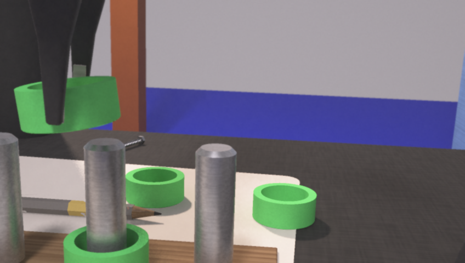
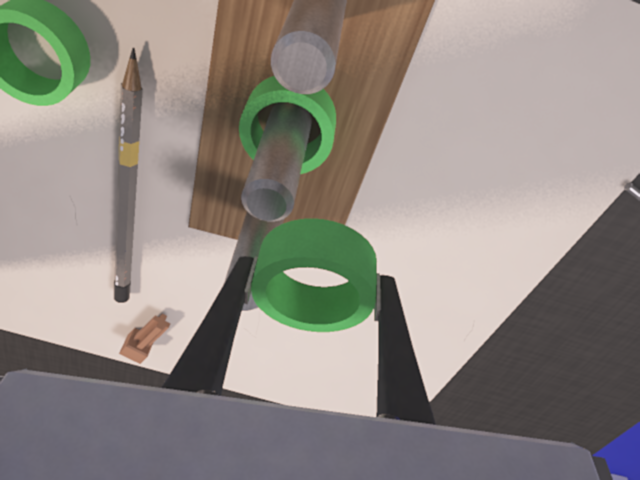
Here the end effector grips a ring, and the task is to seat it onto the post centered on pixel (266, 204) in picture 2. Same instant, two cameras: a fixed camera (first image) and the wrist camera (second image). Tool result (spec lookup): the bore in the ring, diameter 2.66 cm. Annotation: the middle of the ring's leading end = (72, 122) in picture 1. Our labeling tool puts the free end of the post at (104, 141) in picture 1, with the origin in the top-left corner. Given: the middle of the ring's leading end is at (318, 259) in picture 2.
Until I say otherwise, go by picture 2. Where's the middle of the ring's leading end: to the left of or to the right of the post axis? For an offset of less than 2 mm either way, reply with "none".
right
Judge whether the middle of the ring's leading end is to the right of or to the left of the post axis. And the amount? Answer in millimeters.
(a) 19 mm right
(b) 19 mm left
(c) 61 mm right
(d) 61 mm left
a
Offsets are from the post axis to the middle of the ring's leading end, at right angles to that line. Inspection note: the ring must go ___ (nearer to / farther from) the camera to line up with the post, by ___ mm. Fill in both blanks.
Nearer to, 7 mm
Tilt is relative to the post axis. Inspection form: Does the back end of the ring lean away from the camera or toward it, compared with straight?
The back end leans 7° away from the camera.
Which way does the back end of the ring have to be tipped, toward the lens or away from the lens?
Toward the lens
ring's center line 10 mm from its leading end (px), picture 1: (68, 95)
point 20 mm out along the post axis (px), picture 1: (103, 92)
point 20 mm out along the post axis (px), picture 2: (254, 248)
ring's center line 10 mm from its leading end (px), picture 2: (314, 285)
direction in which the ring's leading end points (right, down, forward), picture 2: [0.11, -0.73, 0.68]
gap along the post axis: 12 mm
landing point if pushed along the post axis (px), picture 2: (321, 233)
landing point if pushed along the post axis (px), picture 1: (73, 153)
